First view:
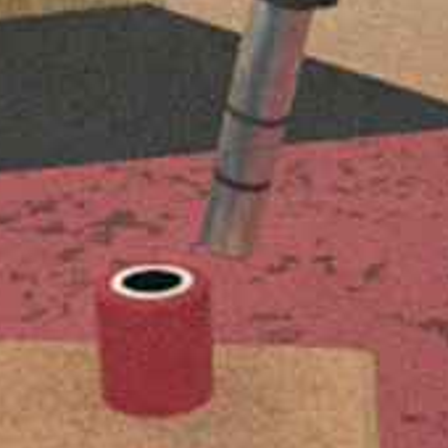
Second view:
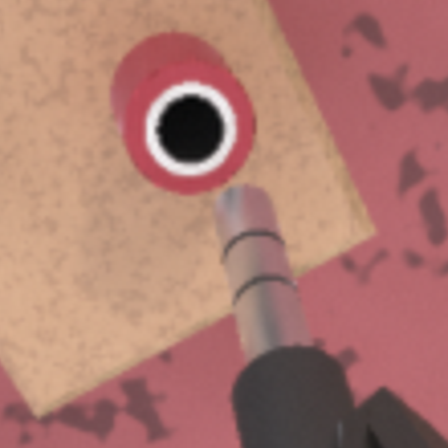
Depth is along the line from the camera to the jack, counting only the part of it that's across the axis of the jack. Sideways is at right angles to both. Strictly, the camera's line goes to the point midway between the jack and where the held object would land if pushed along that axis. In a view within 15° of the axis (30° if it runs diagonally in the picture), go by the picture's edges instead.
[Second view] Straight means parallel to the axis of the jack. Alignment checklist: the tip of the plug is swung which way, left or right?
right
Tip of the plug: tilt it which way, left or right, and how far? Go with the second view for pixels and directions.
8.1° to the left
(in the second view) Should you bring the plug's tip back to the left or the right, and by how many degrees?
The left, 8.1°
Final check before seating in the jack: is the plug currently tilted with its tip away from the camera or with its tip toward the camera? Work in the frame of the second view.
It is tilted with its tip 13.3° toward the camera.
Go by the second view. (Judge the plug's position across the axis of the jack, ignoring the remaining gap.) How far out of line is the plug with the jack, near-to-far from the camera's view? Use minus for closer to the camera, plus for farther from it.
+8 mm
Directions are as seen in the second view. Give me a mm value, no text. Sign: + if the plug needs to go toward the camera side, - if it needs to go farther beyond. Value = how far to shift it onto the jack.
8
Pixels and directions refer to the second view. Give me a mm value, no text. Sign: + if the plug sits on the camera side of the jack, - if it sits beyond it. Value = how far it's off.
-8
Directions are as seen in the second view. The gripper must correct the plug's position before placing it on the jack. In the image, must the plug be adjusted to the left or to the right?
To the left
